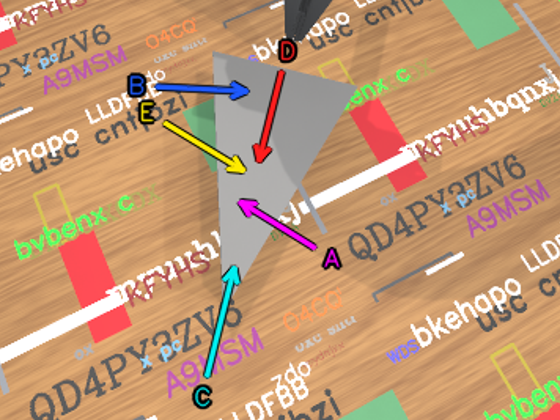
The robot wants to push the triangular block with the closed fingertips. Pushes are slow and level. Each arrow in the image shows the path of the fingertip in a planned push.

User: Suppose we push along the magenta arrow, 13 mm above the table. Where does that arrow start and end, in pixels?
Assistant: From (313, 247) to (241, 202)

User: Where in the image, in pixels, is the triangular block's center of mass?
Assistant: (261, 156)

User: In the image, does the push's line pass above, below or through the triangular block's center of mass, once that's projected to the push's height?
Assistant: Below it

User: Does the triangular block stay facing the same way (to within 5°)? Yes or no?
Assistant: No
